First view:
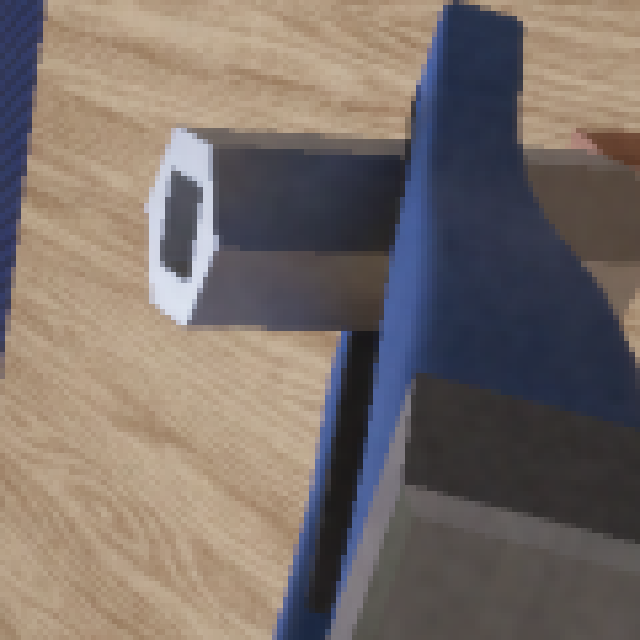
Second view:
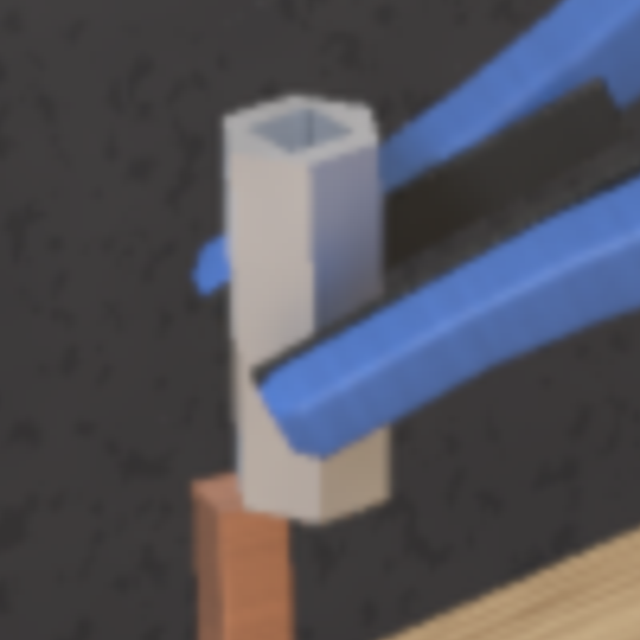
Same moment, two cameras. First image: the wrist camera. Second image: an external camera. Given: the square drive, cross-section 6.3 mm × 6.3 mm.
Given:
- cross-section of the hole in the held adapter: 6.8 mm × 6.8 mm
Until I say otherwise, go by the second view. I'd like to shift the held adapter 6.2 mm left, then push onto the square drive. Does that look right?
Not yet. Turn the held adapter 11.6 deg clockwise, as seen from its back end. Then make that move, and guide it straight on.
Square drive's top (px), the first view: (582, 181)
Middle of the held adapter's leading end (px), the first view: (606, 242)
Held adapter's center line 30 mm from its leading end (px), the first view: (228, 226)
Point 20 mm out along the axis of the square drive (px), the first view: (341, 168)
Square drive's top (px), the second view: (240, 491)
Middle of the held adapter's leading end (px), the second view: (312, 487)
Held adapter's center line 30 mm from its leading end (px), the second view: (301, 168)
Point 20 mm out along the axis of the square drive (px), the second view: (231, 280)
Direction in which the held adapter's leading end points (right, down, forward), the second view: [0.01, 0.93, 0.37]
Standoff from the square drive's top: 0.1 mm
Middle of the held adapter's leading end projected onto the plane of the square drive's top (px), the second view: (312, 488)
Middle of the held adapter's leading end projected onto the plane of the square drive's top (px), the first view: (607, 242)
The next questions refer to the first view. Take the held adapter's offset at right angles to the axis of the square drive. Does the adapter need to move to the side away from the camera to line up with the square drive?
Yes
